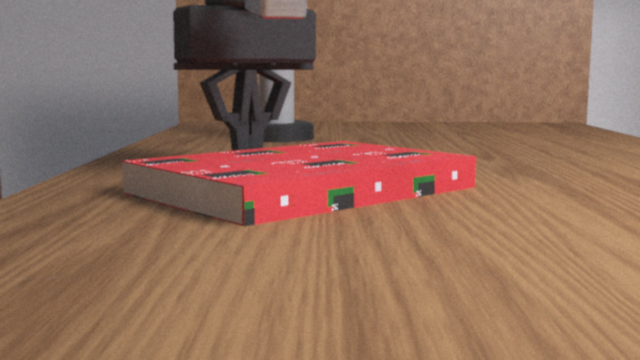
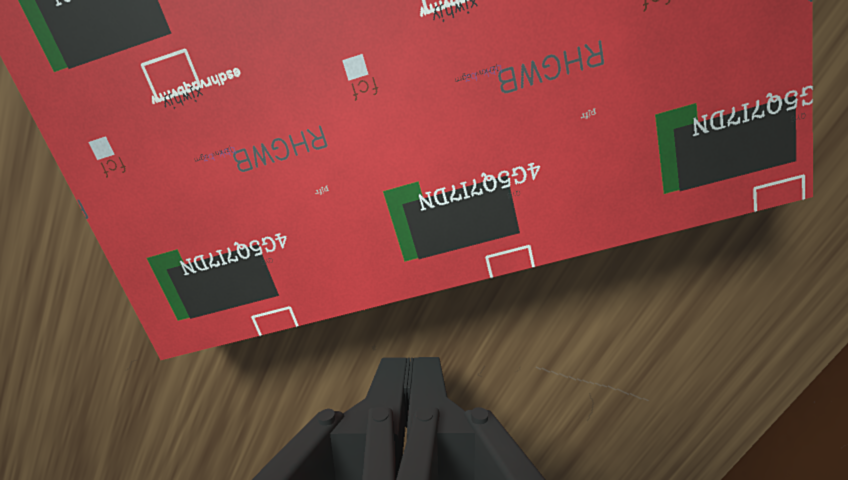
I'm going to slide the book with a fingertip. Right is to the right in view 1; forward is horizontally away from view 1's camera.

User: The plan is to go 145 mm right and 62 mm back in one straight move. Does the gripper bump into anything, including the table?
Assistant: Yes
